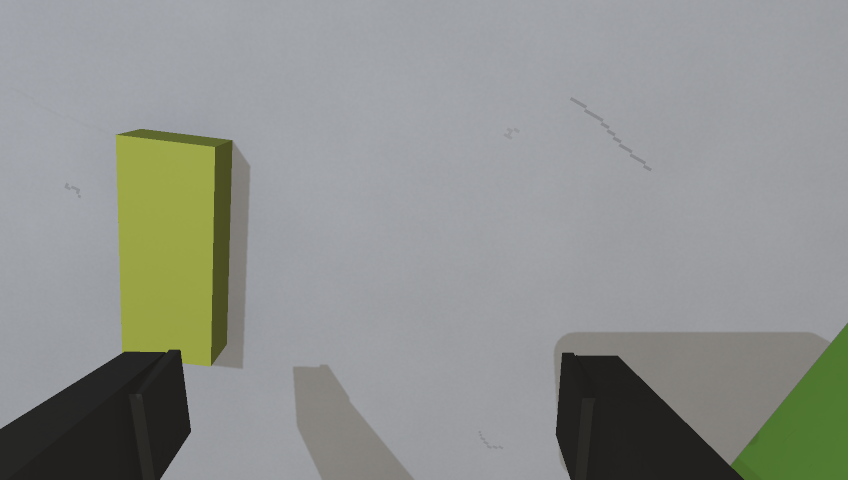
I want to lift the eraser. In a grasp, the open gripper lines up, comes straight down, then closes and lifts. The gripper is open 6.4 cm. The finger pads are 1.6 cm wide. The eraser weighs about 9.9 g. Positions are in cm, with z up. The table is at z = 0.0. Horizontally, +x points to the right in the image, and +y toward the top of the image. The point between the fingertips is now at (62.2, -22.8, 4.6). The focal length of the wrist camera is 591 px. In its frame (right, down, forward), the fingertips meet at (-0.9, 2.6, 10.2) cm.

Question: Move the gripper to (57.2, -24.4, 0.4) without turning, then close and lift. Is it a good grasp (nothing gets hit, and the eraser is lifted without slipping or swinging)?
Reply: Yes.

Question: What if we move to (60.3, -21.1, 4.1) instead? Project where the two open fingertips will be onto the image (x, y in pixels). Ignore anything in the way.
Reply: (78, 286) and (448, 288)
